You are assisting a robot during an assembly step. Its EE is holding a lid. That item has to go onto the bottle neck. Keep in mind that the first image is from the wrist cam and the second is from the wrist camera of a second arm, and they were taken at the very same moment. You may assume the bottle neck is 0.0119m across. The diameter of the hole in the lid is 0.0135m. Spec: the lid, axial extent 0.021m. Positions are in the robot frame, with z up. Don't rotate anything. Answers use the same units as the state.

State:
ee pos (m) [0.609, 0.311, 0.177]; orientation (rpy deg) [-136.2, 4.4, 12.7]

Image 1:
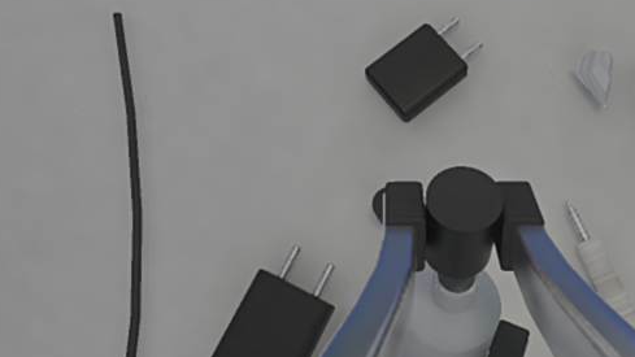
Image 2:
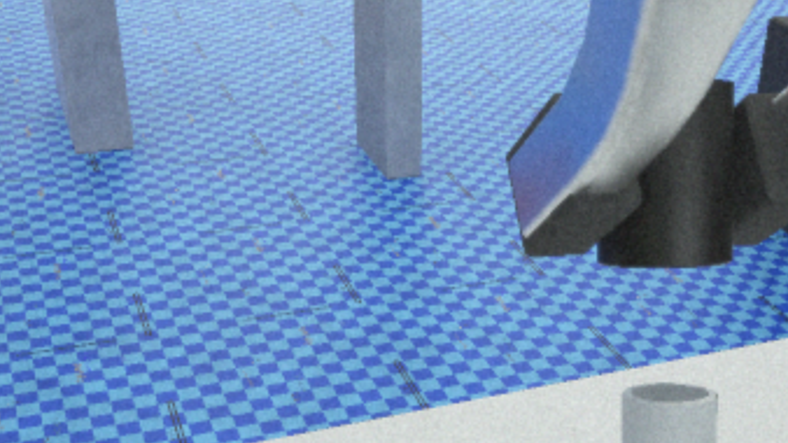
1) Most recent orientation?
[-136.2, 4.4, 12.7]
